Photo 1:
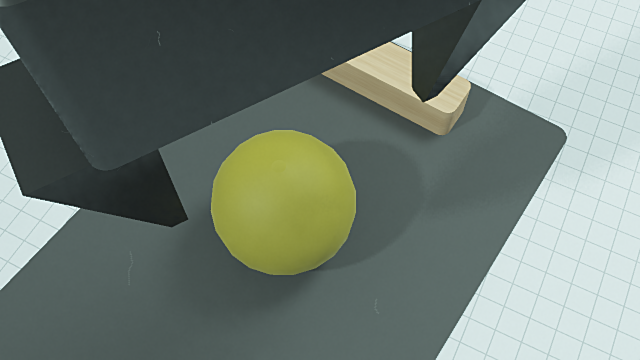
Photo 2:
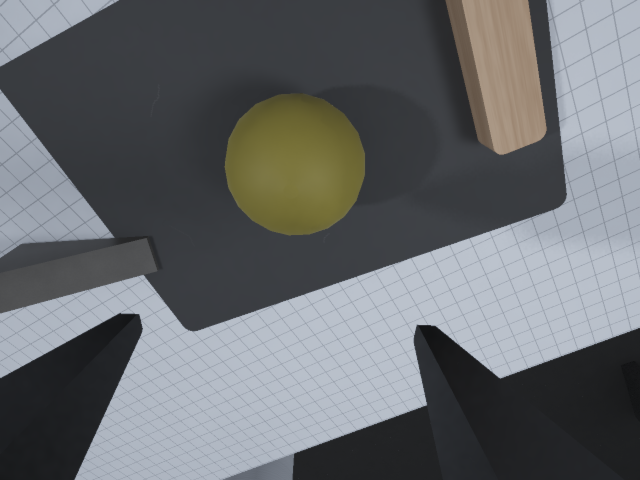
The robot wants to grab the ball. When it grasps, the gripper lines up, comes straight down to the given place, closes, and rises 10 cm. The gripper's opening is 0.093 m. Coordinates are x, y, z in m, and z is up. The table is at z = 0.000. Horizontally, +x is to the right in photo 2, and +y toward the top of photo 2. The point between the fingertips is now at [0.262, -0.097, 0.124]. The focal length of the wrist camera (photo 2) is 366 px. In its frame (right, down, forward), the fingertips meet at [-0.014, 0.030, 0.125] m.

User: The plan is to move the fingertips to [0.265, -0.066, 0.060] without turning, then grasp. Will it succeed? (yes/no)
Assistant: no
